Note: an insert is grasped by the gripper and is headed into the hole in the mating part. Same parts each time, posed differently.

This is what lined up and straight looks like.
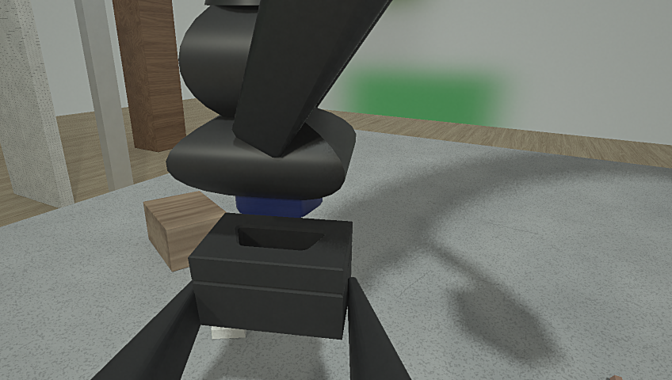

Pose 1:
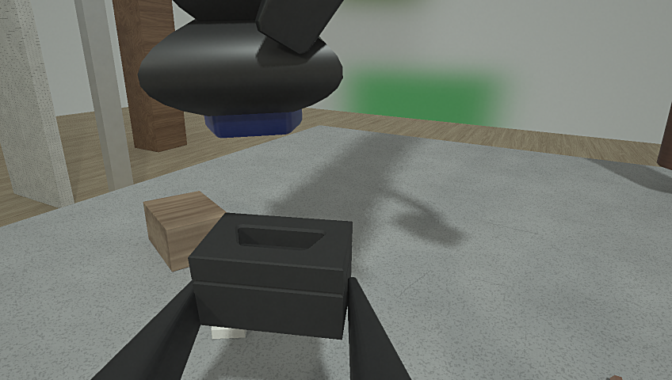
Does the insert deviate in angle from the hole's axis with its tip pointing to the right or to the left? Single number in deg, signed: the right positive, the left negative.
1.4

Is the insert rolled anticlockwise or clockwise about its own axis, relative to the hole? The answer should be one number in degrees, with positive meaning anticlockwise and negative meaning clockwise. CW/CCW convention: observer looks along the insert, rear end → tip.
16.1

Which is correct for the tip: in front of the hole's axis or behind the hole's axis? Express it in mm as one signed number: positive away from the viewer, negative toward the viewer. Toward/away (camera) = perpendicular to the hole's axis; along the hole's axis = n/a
3.2

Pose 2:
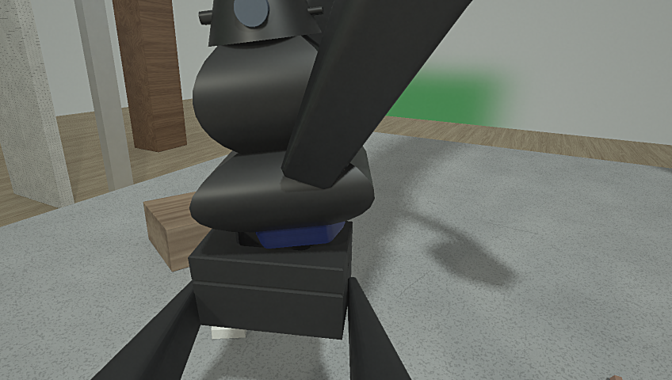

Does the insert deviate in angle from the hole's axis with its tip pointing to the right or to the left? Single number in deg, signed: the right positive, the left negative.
6.6

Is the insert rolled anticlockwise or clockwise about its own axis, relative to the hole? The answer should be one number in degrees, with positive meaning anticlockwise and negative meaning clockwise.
6.8

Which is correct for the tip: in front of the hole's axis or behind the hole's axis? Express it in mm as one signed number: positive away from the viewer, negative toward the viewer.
-5.4

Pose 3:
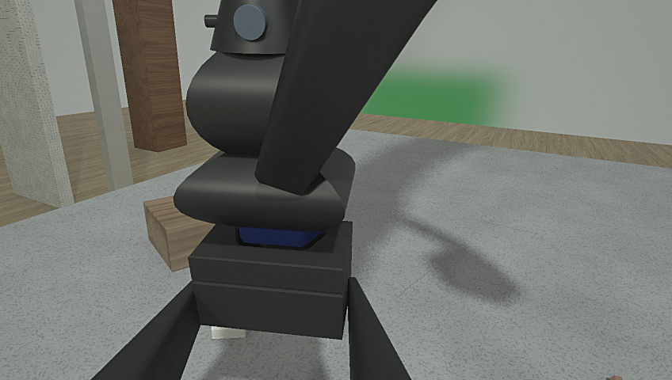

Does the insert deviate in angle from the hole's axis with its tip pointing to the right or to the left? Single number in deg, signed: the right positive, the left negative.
0.1

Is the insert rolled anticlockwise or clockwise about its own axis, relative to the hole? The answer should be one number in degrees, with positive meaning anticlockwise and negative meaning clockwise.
0.0

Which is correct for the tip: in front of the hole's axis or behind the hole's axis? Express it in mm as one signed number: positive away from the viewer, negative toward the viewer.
0.2

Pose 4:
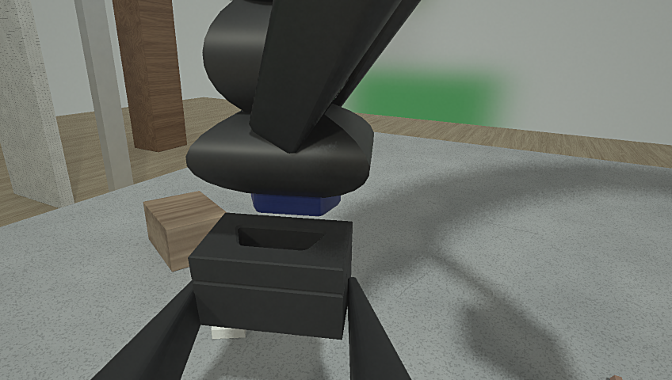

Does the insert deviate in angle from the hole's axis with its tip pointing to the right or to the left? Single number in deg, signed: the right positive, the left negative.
-0.5

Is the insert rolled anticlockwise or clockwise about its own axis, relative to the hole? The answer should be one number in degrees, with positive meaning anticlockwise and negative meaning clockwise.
0.5

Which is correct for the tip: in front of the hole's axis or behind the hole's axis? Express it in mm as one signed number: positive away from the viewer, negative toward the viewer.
-2.2

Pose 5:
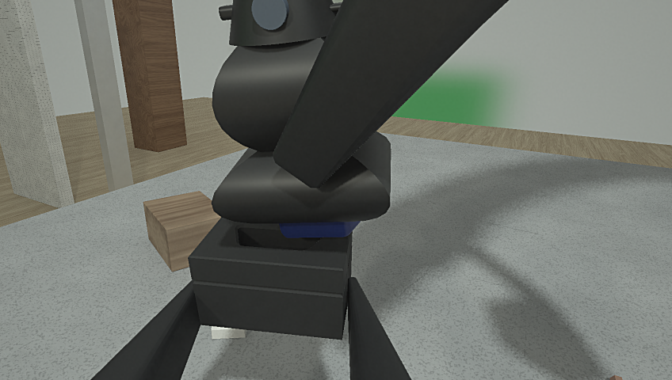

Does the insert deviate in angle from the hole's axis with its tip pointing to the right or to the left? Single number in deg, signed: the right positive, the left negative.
7.5

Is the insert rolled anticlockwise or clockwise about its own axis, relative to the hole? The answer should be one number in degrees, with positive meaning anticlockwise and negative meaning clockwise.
0.0

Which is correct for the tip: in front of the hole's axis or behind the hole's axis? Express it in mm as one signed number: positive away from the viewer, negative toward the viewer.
-2.4

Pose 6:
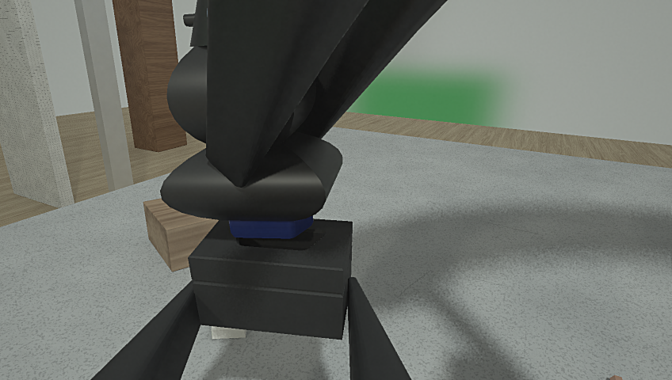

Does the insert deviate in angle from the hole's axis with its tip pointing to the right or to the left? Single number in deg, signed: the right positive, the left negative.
3.1

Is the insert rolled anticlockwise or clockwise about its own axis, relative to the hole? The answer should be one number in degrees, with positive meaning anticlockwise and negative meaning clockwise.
-1.1

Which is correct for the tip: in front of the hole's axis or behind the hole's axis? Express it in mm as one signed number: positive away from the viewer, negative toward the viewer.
1.9

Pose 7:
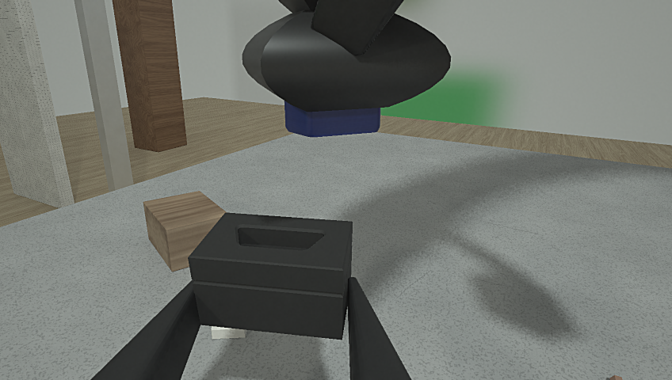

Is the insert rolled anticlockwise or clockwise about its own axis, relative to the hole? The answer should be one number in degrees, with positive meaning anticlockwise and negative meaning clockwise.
26.7

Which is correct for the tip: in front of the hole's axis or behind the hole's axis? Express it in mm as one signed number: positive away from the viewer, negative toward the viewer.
-2.1
